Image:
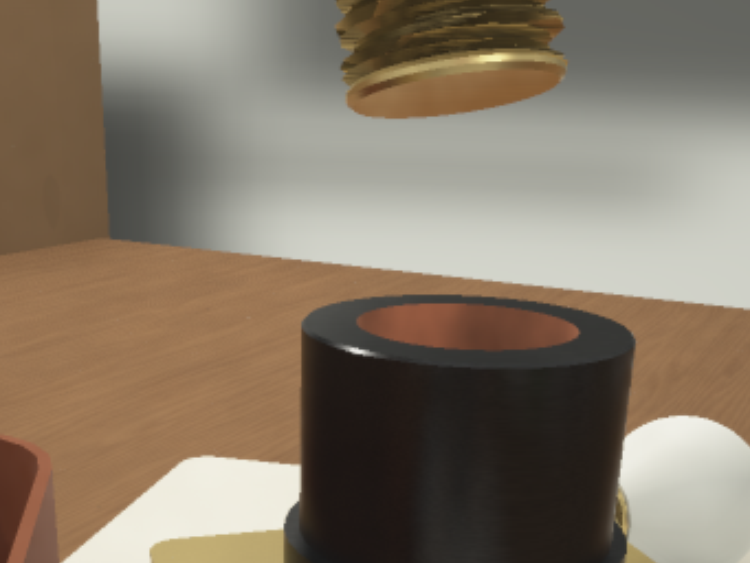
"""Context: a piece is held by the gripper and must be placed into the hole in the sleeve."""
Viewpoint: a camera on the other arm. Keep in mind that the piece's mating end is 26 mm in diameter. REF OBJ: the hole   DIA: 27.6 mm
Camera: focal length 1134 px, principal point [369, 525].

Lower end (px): [455, 95]
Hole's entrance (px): [467, 324]
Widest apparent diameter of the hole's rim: 222 px
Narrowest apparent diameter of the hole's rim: 46 px
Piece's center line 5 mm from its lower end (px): [451, 49]
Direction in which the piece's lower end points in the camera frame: [0.12, 0.98, 0.17]
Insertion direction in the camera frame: [-0.03, 0.93, 0.37]
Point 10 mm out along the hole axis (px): [472, 242]
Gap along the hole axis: 26.5 mm
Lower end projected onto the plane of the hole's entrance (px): [442, 328]
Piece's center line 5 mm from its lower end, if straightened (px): [458, 47]
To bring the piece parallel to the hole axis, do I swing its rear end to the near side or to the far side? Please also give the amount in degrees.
Near side, 11 degrees
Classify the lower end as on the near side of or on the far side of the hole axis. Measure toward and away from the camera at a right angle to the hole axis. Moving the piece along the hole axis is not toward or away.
Near side
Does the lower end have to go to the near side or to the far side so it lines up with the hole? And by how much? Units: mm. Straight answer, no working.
Far side, 2.6 mm
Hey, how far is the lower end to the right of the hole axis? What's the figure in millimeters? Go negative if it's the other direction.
-3.0
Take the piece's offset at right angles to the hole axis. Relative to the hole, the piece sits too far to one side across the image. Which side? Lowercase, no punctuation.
left
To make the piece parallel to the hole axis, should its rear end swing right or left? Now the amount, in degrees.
Right, 10 degrees
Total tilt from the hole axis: 15 degrees
